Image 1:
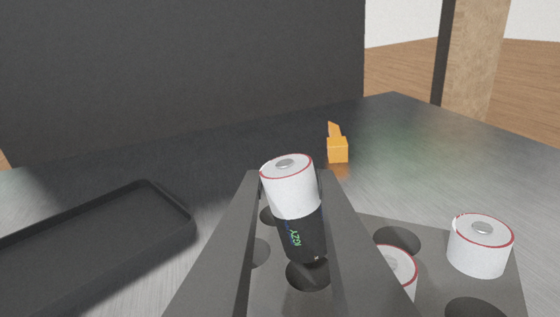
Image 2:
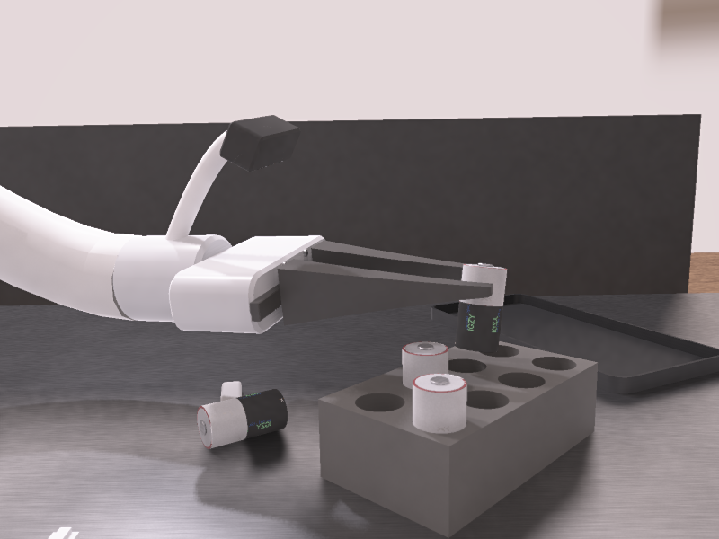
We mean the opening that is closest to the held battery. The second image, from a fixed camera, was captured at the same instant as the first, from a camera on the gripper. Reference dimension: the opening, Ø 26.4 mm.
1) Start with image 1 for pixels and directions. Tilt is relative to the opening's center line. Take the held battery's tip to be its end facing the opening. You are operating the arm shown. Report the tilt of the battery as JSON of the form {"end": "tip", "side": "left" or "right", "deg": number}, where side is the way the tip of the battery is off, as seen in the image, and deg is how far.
{"end": "tip", "side": "right", "deg": 9}
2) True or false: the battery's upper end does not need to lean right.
false
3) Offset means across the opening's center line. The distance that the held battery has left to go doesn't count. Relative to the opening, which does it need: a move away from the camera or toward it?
toward
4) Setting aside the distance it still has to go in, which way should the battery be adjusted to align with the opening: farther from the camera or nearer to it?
Nearer
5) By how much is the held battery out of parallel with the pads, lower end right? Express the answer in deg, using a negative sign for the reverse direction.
14
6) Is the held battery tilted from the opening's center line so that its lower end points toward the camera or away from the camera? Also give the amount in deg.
toward, 4°
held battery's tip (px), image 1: (307, 246)
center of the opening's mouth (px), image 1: (309, 271)
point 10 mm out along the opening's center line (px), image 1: (308, 257)
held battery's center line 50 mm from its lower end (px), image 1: (285, 164)
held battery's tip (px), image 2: (476, 348)
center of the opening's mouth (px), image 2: (464, 365)
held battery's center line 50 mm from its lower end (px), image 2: (485, 266)
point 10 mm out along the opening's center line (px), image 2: (464, 349)
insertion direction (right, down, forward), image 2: [0.02, 0.98, 0.18]
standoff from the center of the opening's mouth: 11.5 mm
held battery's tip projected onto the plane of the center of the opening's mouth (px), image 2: (475, 366)
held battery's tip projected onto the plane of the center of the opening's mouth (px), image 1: (309, 261)
